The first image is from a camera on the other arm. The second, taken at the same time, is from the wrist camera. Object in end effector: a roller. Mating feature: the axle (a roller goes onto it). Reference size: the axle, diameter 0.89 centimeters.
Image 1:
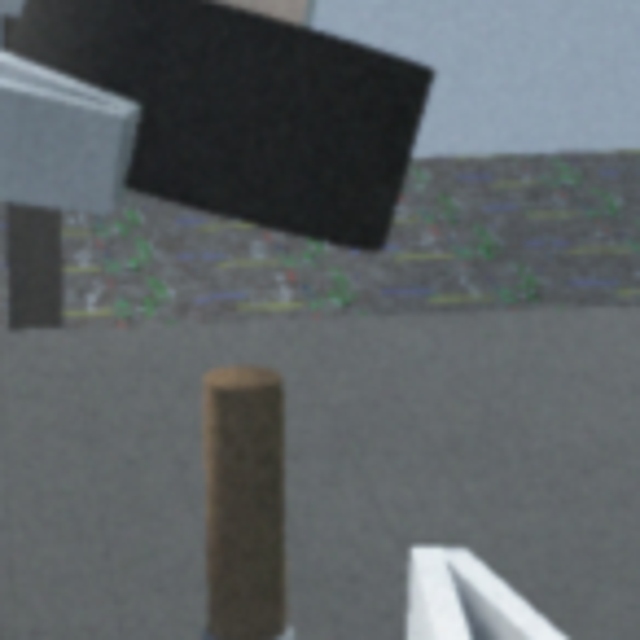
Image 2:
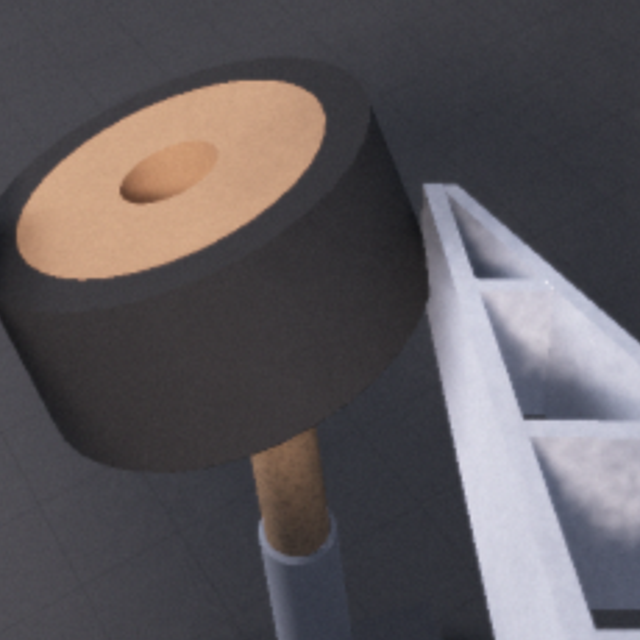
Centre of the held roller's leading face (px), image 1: (183, 196)
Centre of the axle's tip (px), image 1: (243, 377)
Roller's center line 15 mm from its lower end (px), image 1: (219, 67)
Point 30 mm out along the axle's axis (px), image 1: (239, 110)
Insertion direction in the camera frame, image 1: [0.03, 0.99, 0.16]
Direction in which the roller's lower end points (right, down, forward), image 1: [-0.27, 0.96, 0.02]
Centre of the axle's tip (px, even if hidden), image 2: (274, 382)
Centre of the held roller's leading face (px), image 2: (239, 324)
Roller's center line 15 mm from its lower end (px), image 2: (189, 216)
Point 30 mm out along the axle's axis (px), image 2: (246, 206)
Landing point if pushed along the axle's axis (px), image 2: (258, 436)
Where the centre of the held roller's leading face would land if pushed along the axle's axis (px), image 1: (186, 365)
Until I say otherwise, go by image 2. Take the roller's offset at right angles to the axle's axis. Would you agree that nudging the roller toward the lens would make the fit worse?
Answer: Yes
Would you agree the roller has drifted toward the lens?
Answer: Yes
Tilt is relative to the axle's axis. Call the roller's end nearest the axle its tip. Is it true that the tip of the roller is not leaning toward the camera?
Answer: No
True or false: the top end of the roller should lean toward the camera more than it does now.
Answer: True
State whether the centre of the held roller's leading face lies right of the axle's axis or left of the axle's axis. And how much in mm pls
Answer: 3.0 mm left
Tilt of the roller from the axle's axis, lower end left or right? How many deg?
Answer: 13.2 degrees right
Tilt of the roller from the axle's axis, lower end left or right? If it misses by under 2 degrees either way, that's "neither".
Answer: Right
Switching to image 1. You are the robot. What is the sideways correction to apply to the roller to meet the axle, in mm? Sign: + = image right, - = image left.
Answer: +6.3 mm
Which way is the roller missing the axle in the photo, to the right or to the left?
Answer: It's missing it to the left.
